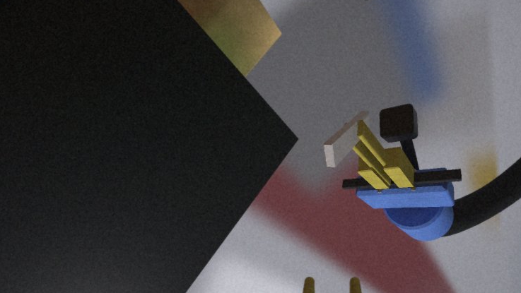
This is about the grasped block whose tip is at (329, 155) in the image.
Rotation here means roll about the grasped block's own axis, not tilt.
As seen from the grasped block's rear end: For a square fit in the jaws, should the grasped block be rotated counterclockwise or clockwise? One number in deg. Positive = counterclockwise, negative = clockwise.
-12
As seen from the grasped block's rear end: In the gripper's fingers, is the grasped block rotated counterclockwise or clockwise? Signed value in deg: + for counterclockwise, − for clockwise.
12
